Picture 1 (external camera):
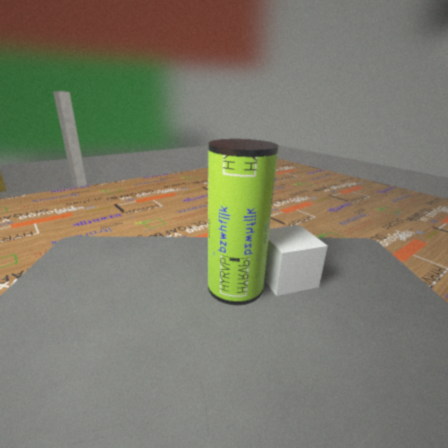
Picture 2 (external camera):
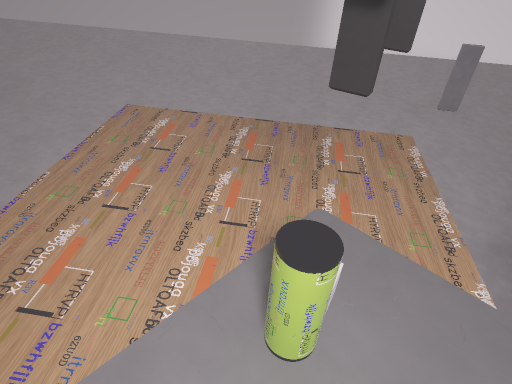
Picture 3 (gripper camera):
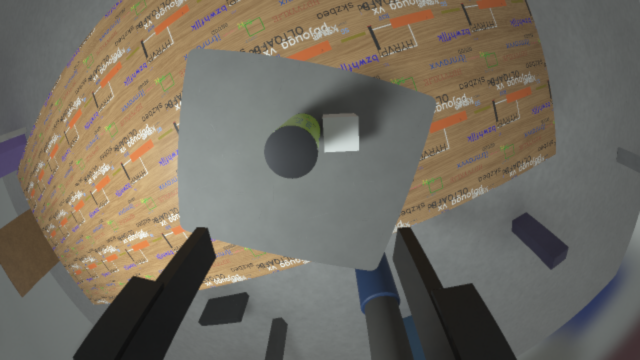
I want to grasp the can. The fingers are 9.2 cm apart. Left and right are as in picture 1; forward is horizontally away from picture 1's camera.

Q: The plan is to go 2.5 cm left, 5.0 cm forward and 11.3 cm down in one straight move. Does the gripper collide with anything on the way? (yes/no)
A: no
